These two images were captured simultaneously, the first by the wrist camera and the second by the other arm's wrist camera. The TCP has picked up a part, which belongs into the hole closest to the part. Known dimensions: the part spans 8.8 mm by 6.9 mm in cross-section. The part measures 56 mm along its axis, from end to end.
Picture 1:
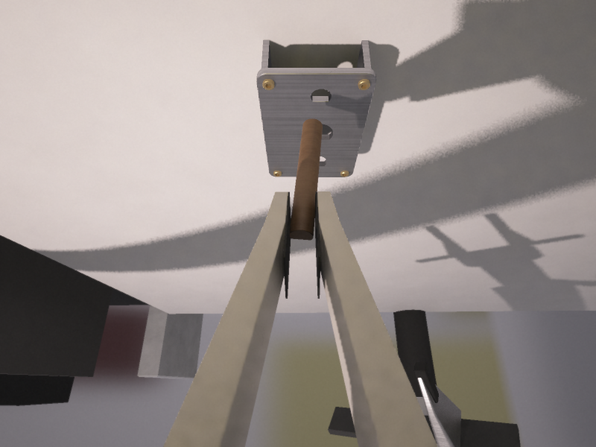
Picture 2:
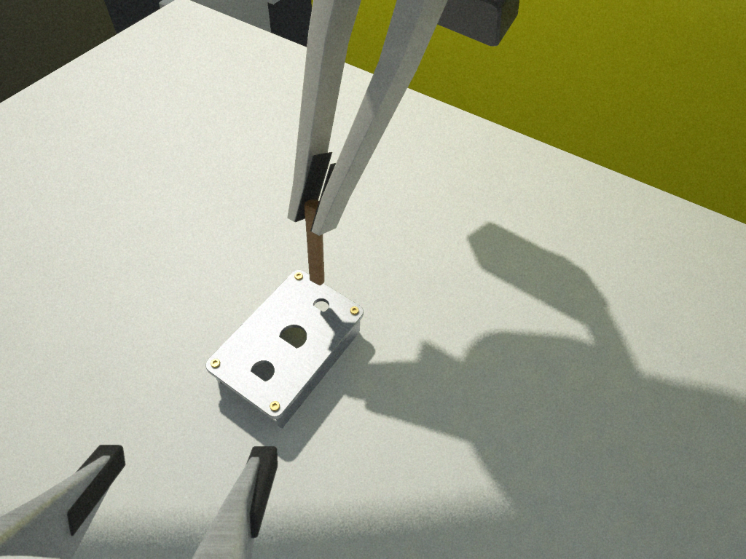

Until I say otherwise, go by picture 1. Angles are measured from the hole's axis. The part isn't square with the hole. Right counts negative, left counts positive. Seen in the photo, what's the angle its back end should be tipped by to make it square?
-5°
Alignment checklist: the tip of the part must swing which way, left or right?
left
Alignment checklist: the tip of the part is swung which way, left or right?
right
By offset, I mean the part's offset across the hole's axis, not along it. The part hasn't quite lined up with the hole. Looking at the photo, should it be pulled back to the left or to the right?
It should be pulled back to the right.
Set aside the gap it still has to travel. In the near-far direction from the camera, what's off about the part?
It's too near the camera.
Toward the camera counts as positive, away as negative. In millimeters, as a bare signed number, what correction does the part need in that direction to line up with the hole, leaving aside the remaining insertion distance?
-2.9
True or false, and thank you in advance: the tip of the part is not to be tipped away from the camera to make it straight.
True
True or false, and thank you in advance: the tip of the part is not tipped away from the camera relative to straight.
False
